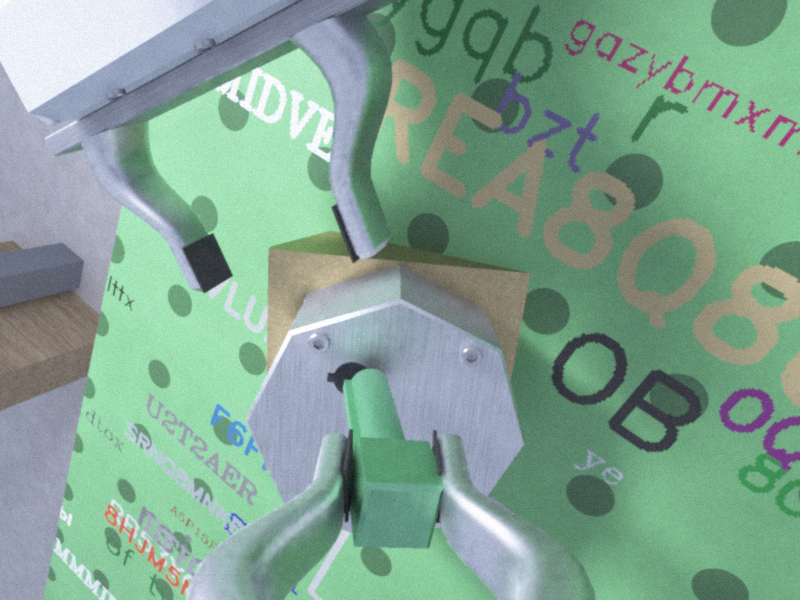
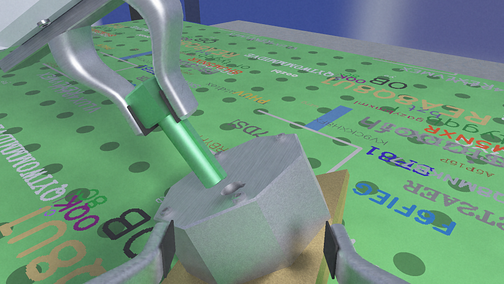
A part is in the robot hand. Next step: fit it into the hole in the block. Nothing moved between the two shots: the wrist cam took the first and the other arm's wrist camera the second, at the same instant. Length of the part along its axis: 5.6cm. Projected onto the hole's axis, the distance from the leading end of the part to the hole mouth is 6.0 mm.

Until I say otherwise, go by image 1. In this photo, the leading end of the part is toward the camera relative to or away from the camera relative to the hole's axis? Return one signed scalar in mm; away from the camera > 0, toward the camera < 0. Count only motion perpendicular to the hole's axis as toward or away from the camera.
-1.9

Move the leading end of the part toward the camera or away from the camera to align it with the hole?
Away

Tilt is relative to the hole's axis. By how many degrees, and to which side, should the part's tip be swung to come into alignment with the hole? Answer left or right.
9 degrees, right

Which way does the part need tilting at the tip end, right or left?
Right

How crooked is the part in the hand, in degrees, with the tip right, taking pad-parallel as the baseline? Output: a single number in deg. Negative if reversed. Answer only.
-9
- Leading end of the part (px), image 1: x=369, y=385
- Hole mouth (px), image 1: x=352, y=379
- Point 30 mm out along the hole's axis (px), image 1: x=343, y=434
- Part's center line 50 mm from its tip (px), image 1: x=395, y=500
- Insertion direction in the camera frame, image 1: [0.00, -0.34, 0.94]
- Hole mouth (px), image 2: x=231, y=187
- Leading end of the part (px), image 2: x=215, y=181
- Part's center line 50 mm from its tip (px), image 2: x=152, y=94
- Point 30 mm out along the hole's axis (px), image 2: x=202, y=134
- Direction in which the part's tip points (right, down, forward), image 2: [0.55, 0.81, 0.20]
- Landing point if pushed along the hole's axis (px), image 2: x=221, y=191
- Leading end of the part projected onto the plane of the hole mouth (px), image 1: x=370, y=376
